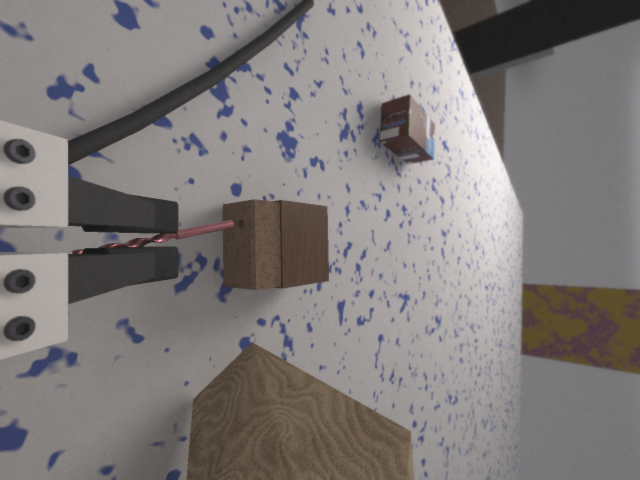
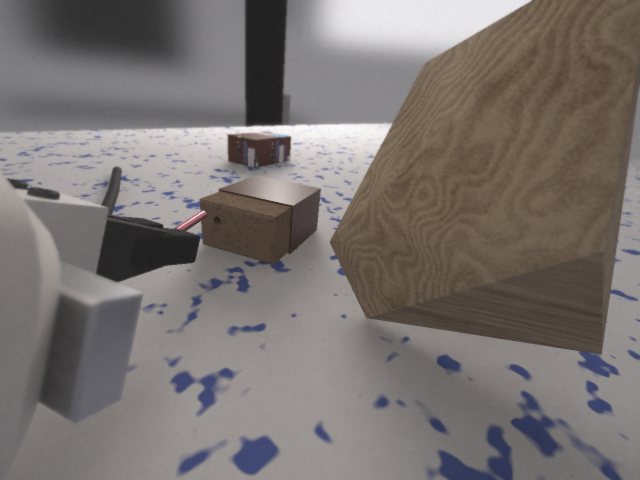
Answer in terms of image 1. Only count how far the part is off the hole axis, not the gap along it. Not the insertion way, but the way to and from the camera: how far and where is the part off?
5.8 mm too close to the camera

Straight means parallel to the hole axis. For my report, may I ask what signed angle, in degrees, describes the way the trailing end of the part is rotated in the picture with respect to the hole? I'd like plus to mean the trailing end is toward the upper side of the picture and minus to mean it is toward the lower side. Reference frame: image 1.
-12°

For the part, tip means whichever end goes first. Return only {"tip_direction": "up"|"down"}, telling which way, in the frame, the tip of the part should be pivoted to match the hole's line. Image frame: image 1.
{"tip_direction": "down"}
